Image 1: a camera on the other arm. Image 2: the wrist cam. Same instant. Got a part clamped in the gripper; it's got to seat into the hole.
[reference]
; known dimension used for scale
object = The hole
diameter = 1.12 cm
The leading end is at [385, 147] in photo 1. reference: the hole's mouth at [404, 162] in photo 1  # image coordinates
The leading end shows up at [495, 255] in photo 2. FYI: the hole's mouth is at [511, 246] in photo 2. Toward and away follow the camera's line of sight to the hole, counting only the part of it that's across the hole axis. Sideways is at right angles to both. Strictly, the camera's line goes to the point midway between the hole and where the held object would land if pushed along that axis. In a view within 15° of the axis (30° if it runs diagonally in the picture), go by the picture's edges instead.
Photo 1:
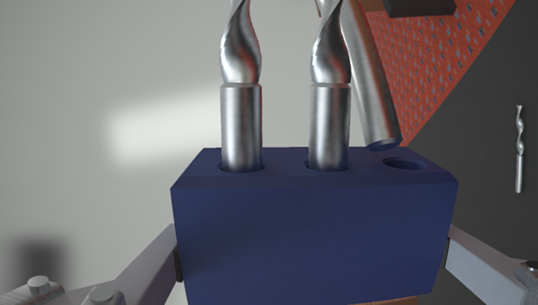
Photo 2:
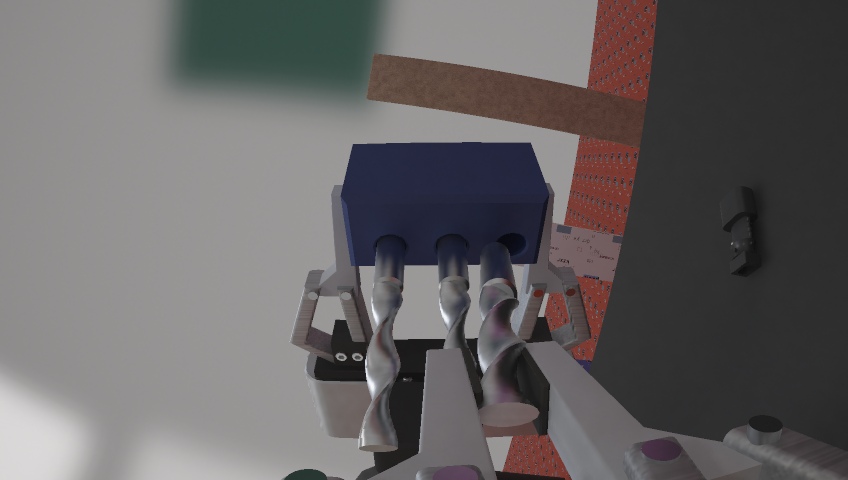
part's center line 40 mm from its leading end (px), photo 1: [351, 22]
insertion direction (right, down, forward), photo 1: [0.00, 0.97, 0.25]
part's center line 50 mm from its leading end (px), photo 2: [499, 302]
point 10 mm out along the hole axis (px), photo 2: [515, 265]
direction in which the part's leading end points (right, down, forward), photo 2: [0.12, -0.21, 0.97]
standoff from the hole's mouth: 4.4 mm
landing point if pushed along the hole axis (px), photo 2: [493, 247]
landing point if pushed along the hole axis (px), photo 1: [383, 163]
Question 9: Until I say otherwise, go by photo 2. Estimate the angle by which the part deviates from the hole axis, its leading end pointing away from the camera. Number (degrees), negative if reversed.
+29
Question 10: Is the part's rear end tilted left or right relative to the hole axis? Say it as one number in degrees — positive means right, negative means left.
0
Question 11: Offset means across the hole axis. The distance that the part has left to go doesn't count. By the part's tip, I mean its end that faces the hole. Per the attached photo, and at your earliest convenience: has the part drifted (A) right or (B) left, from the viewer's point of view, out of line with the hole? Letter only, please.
B
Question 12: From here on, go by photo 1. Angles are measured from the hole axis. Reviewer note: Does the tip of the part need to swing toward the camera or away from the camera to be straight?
The tip needs to swing 24° away from the camera.
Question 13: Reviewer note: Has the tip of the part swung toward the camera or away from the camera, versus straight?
The tip has swung 24° toward the camera.
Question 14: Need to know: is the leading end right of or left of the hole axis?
left
